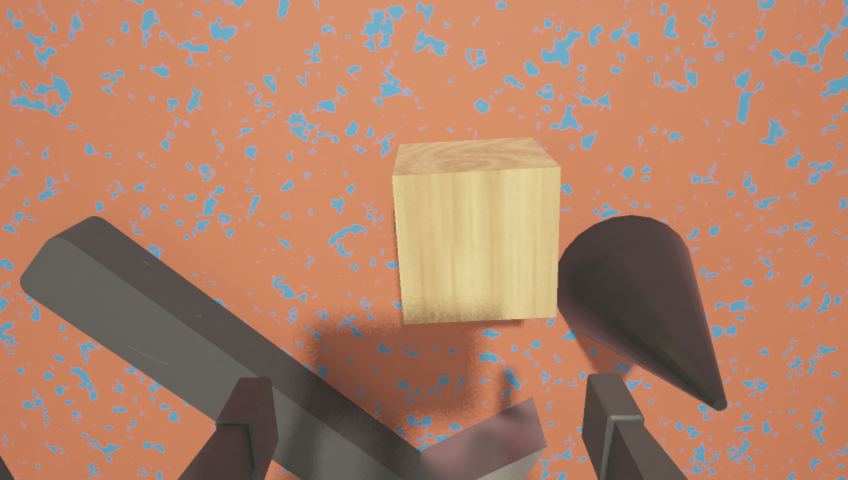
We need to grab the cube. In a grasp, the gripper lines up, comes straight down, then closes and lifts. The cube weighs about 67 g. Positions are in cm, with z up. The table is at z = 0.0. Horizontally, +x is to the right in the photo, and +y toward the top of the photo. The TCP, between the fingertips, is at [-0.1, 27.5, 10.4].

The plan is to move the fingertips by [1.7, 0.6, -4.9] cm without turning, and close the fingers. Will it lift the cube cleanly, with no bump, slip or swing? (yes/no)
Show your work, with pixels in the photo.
Open fingertips: [373, 285] and [598, 282]
Their height above the table: 5.5 cm
Way in: clear.
Between the pads: nothing. They close 0.7 cm short of it.
Answer: no
